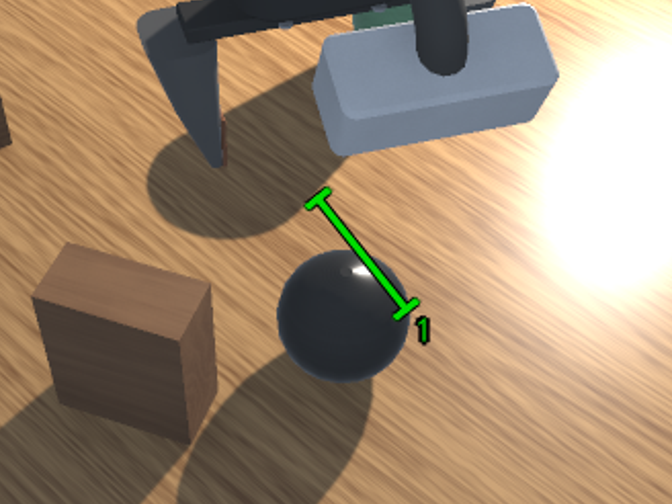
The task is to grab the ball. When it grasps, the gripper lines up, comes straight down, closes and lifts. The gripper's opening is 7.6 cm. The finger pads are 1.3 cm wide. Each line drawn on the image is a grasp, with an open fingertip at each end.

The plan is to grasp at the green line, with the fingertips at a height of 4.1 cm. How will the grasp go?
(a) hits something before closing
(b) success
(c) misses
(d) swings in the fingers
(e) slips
a
